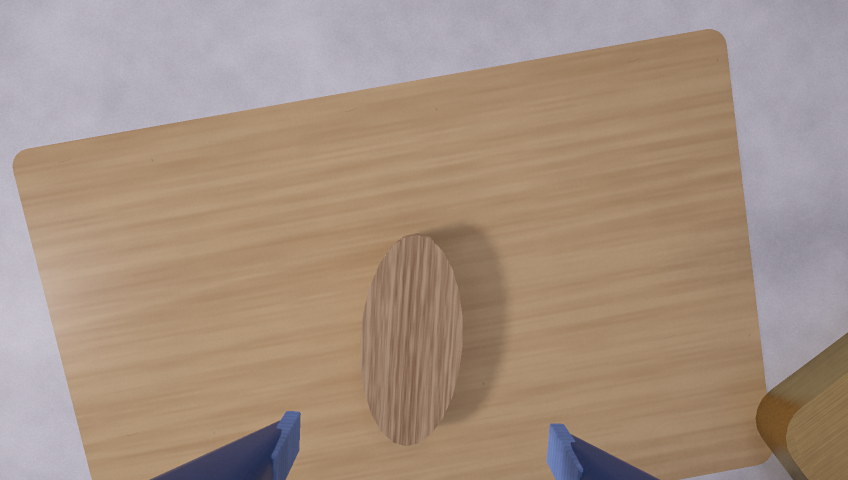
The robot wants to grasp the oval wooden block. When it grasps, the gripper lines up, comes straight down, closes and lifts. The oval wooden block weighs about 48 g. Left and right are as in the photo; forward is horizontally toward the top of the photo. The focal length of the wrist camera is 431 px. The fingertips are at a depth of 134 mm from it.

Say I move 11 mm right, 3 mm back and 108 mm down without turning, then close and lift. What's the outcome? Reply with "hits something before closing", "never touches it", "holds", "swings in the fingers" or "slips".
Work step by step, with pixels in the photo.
Open fingertips: (371, 335) and (507, 342)
Their height above the table: 4 mm
Way in: a finger hits the oval wooden block at (360, 347).
Answer: hits something before closing

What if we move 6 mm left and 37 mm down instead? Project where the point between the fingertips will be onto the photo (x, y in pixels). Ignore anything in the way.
(408, 387)

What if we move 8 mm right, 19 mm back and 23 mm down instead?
(445, 451)

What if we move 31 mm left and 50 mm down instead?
(349, 375)

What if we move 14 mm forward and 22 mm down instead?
(423, 365)

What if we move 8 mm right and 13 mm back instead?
(451, 475)

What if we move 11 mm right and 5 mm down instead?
(459, 428)

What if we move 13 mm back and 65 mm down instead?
(421, 389)
